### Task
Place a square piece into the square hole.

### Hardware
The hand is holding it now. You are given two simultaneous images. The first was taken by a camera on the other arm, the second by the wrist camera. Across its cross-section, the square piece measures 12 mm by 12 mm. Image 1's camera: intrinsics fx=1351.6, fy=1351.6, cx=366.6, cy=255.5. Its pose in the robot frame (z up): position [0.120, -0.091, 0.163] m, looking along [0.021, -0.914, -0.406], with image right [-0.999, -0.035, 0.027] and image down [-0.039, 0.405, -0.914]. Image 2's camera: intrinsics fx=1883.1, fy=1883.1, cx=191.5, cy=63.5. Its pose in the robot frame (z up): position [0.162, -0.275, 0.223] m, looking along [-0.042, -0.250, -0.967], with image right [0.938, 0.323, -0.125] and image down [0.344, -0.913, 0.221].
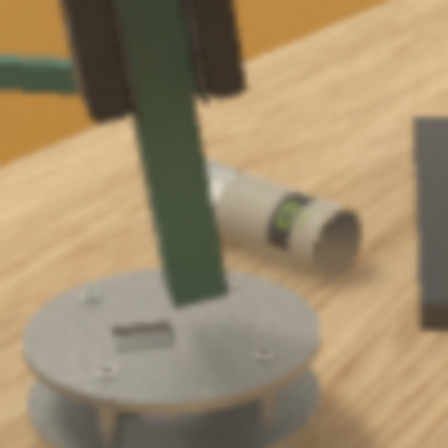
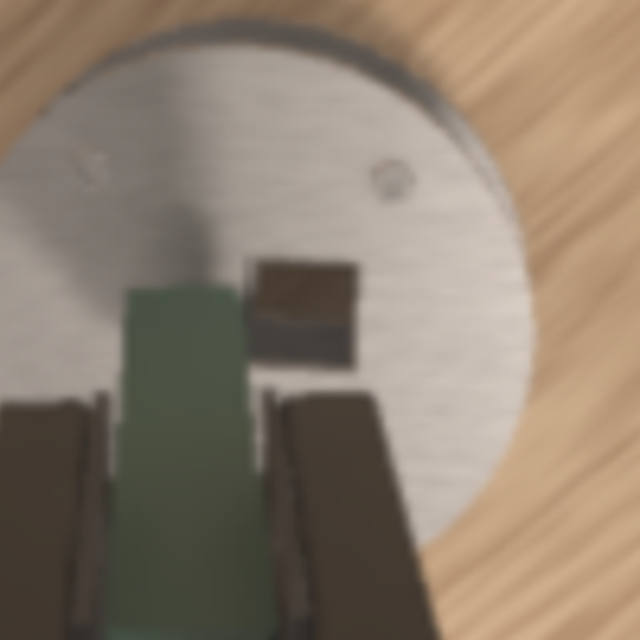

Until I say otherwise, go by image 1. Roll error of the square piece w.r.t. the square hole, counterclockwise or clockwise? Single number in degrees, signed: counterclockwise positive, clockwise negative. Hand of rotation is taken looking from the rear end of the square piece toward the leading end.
2
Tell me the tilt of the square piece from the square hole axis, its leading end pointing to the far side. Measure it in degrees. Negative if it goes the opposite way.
1
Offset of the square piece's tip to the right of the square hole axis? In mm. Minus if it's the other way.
11
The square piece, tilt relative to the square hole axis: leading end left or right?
right
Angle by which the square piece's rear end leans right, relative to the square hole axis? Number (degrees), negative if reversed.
-8
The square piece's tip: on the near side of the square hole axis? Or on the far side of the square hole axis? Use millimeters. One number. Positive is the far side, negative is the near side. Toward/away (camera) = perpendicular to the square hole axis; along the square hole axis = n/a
1
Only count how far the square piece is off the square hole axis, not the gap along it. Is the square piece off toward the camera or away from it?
away
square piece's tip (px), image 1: (196, 292)
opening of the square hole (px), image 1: (144, 336)
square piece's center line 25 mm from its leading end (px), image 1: (177, 185)
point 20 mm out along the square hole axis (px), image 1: (140, 251)
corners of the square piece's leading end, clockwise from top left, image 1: (168, 288), (215, 277), (225, 297), (177, 308)
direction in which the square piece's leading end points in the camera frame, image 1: [0.11, 0.90, 0.43]
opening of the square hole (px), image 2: (298, 315)
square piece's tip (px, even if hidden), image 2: (183, 337)
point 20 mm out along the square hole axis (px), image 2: (284, 386)
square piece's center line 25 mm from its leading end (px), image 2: (186, 437)
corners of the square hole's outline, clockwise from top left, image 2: (243, 258), (358, 264), (354, 372), (240, 365)
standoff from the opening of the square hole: 9 mm
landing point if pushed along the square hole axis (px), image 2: (194, 306)
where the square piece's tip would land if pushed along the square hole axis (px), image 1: (197, 331)
